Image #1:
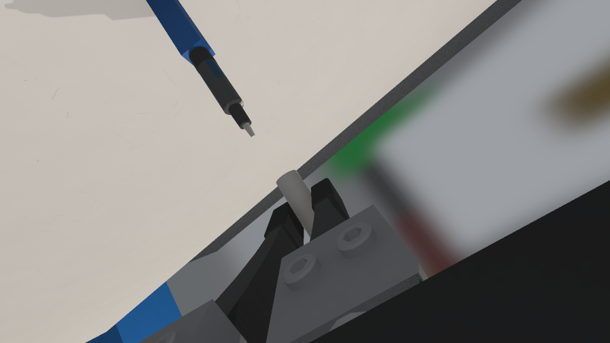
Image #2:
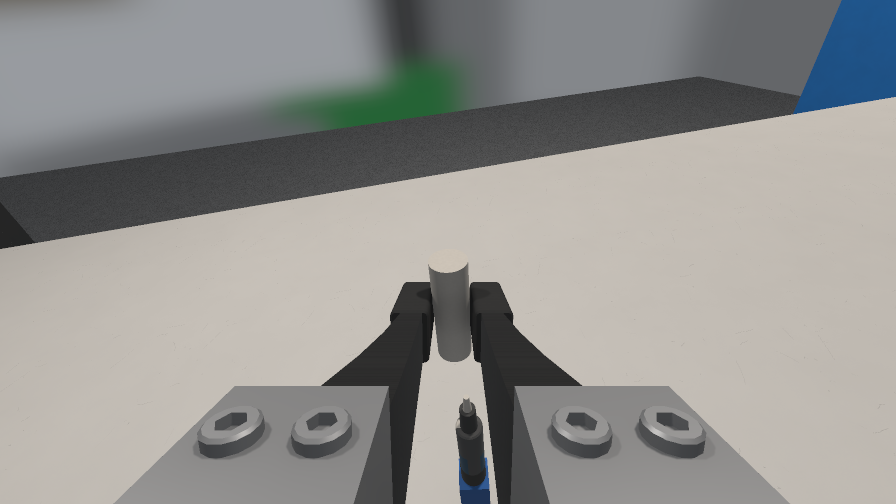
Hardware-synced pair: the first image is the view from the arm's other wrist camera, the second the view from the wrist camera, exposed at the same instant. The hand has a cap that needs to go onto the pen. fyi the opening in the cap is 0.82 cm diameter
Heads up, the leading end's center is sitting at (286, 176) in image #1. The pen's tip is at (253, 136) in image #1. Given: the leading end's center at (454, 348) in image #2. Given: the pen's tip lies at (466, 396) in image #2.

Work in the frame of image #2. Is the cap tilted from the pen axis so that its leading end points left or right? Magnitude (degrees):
1° left
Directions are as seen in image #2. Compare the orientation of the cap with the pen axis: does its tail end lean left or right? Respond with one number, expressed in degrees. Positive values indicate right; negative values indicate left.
+1
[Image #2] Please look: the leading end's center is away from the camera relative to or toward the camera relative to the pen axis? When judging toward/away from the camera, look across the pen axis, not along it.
Away
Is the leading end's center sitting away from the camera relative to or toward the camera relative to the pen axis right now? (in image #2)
Away
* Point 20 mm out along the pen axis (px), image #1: (274, 167)
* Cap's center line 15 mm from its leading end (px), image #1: (302, 202)
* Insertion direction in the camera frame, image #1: [-0.56, -0.79, 0.25]
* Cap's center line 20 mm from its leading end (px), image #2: (451, 306)
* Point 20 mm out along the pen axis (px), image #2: (462, 363)
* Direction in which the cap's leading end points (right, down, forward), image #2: [0.06, 0.83, 0.56]
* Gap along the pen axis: 2.72 cm
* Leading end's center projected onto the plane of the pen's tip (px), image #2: (460, 395)
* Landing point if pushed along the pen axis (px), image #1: (257, 134)
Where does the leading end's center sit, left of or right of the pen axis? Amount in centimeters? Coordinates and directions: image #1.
0.24 cm right
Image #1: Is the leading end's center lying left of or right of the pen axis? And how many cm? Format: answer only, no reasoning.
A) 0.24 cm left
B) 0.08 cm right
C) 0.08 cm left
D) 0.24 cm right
D
